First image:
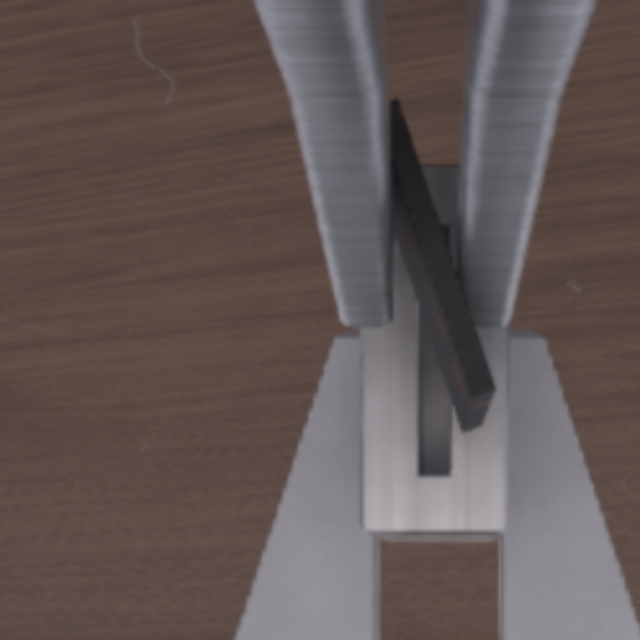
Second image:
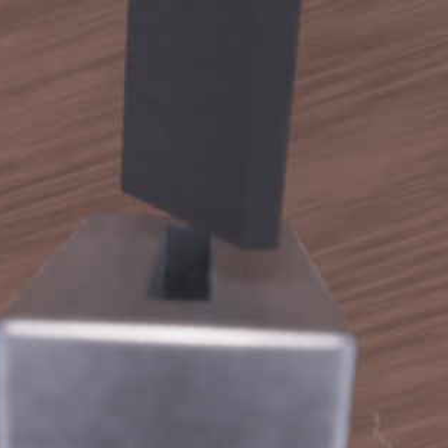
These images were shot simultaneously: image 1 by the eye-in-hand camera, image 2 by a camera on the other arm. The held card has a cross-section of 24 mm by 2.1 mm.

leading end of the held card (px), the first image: (433, 317)
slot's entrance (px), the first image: (434, 351)
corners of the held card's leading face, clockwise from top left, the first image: (384, 205), (403, 198), (481, 426), (462, 433)
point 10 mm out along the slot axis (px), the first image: (432, 336)
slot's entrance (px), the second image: (184, 255)
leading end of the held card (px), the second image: (185, 216)
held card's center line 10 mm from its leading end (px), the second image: (196, 40)
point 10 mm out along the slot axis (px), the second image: (191, 74)
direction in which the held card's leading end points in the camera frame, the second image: [-0.07, 0.94, 0.34]
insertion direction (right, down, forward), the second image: [-0.04, 0.94, 0.34]
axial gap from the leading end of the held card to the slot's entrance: 2 mm
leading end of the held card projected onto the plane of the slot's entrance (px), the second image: (184, 247)
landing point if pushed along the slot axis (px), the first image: (433, 320)
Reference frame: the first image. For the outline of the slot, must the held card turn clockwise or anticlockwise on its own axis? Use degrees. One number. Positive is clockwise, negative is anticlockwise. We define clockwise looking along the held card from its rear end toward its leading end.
19
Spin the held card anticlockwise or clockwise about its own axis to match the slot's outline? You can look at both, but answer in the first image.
clockwise
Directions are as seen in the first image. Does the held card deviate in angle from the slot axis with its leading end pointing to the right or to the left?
left
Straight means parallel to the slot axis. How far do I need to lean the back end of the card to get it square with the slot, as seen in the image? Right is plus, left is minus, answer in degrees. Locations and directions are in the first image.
-2°
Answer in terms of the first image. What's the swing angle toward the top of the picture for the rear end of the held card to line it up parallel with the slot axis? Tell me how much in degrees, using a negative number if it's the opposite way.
0
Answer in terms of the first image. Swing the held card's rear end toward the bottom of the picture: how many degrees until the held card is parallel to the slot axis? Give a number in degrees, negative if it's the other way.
0
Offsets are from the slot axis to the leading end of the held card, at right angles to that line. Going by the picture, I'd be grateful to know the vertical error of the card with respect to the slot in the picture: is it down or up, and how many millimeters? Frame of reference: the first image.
Up, 3 mm
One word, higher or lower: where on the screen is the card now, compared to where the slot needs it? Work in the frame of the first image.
higher
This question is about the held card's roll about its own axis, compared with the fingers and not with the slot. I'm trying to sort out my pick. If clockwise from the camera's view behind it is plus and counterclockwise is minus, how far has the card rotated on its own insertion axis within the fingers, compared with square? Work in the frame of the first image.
-19°
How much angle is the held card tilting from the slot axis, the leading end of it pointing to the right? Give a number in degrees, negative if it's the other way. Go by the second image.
-2
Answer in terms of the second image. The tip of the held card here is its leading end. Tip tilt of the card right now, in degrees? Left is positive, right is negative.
+2°
